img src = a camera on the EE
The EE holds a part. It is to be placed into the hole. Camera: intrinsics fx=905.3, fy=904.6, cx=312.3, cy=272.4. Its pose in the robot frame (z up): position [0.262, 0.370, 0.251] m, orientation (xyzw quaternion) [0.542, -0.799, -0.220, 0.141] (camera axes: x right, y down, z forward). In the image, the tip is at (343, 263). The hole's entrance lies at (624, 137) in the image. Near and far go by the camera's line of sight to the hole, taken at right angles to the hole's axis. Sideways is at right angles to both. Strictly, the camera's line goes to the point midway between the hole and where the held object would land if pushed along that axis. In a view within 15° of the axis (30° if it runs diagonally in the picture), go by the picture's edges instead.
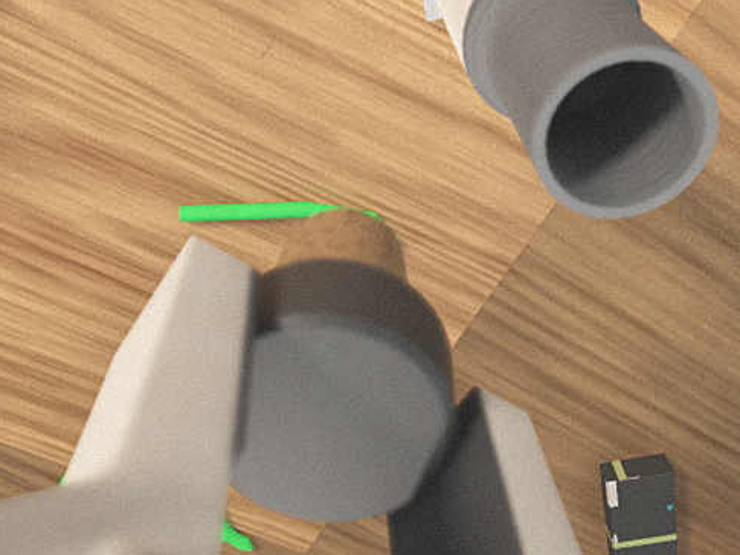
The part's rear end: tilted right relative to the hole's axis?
no
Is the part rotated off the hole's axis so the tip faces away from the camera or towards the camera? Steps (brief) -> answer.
Tip at (343, 263)
30 mm back along its center line: (327, 391)
If it were straight, that would be at (347, 394)
The difference has a component of 8.8 px towards the camera
At about 7.29 px/mm, that's 8.8 / 7.29 = 1.2 mm
Its rear end leans asin(1.2 / 30) = 2° that way, so its tip points away from the camera
=> away
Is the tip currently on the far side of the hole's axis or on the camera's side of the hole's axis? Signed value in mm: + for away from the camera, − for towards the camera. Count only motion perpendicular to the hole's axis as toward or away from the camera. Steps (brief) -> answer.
Tip at (343, 263), hole at (624, 137)
Gap along the axis ≈ 0.8 mm
Pushed straight in, it lands at (343, 260)
Its miss has a component of 28.1 px away from the camera
Scale that way ≈ 6.49 px/mm
Offset = 28.1 / 6.49 = 4.3 mm
=> 4.3
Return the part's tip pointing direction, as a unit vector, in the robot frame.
[-0.04, -0.06, -1.00]
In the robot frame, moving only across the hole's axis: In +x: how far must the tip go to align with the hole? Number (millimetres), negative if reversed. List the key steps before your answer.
Move right ≈ 41.0 mm, along [-0.01, -1.00, 0.00]
Move away from the camera ≈ -4.3 mm, along [-1.00, 0.01, 0.00]
x: 41.0 × -0.01 + -4.3 × -1.0 = 3.9 mm
=> 3.9
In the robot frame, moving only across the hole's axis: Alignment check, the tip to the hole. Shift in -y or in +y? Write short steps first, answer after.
Move right ≈ 41.0 mm, along [-0.01, -1.00, 0.00]
Move away from the camera ≈ -4.3 mm, along [-1.00, 0.01, 0.00]
y: 41.0 × -1.0 + -4.3 × 0.01 = -41.0 mm
=> -y
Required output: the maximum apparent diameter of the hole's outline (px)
168
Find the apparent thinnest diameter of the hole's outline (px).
139
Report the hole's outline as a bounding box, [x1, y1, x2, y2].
[545, 60, 705, 207]
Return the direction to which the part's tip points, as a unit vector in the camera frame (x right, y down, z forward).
[0.09, -0.49, 0.87]
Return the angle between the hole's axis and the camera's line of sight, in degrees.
28
